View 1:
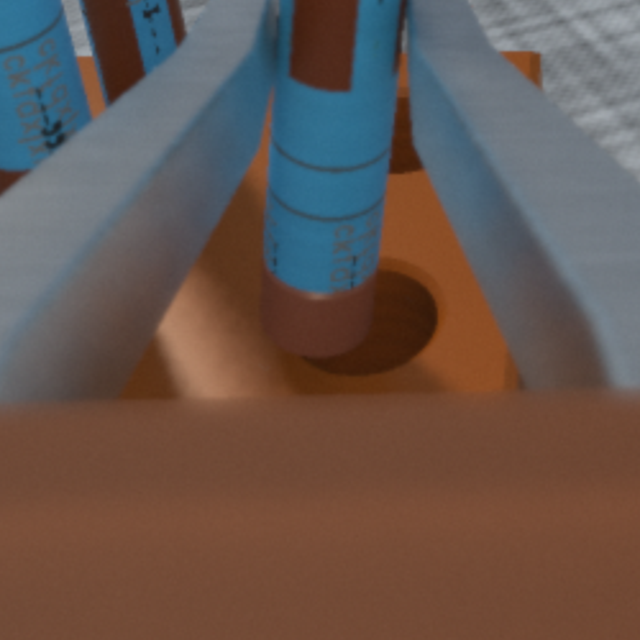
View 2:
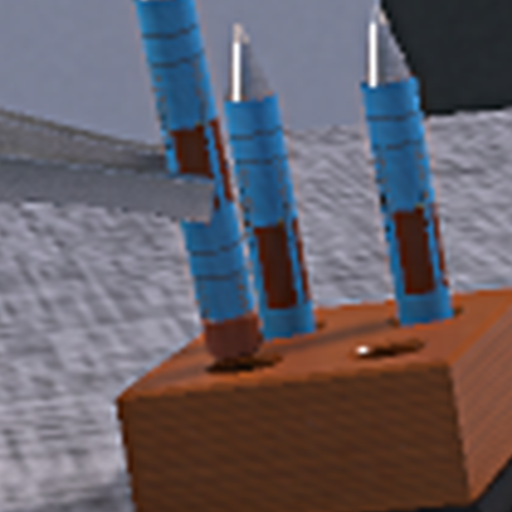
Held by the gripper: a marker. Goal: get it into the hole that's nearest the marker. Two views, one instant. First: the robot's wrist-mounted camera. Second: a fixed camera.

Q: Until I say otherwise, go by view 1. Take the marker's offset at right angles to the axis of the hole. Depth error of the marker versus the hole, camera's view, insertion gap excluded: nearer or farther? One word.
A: nearer
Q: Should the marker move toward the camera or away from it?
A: away
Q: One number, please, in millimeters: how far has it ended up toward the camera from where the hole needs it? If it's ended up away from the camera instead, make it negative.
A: +2 mm
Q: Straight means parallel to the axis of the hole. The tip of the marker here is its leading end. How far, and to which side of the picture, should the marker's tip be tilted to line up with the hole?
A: 11° to the right
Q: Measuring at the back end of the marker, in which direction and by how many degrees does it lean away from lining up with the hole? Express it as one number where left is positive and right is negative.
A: -11°
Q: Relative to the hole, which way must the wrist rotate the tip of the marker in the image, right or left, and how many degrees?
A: Right, 11 degrees
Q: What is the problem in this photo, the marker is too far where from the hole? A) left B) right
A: A
